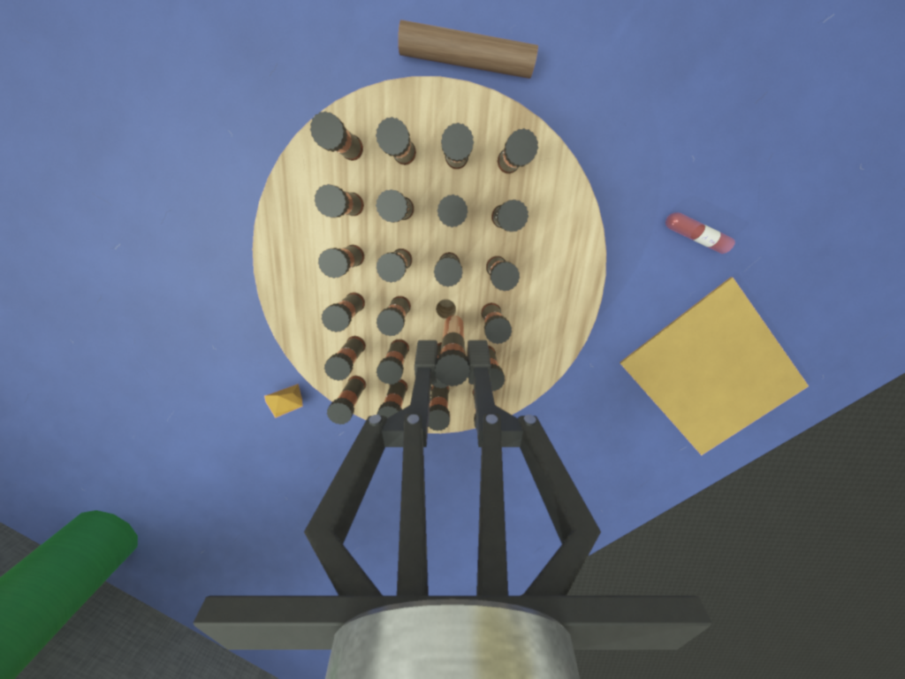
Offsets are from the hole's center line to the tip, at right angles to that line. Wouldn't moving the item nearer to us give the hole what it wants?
Yes

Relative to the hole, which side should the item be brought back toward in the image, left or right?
Left

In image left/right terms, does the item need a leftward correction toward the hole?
Yes

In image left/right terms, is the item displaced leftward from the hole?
No
